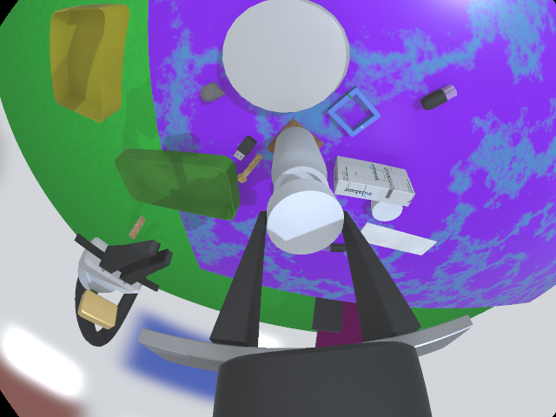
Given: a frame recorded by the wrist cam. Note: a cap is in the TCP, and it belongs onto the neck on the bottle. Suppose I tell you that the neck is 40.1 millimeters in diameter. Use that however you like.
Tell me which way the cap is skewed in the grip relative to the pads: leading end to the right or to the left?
left
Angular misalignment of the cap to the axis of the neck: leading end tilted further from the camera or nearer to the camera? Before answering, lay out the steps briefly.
If it were straight, the cap would be seen about 36° from end-on
It's seen about 34° from end-on
Its rear end leans 36 - 34 = 2° nearer to the camera, so its leading end points further from the camera
=> further
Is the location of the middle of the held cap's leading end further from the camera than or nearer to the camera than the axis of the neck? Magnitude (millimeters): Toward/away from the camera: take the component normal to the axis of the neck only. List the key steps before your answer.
Leading end at (302, 210), neck at (301, 192)
Gap along the axis ≈ 20.9 mm
Pushed straight on, it lands at (300, 193)
Its miss has a component of 0.9 px further from the camera
Scale that way ≈ 1.2 px/mm
Offset = 0.9 / 1.2 = 0.8 mm
=> further, 0.8 mm
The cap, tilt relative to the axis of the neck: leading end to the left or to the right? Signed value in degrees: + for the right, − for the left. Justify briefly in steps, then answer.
Leading end at (302, 210)
10 mm back along its center line: (304, 219)
If it were straight, that would be at (303, 220)
The difference has a component of 1.7 px to the right
At about 1.69 px/mm, that's 1.7 / 1.69 = 1.0 mm
Its rear end leans asin(1.0 / 10) = 6° that way, so its leading end points to the left
=> -6
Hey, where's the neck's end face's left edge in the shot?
(274, 195)
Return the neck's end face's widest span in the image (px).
54 px
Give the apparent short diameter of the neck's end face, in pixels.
46 px
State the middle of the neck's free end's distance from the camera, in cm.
15.0 cm
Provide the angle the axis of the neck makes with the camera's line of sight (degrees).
31°
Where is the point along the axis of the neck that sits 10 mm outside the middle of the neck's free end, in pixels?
(302, 200)
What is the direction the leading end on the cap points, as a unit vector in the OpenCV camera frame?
[-0.09, -0.52, 0.85]
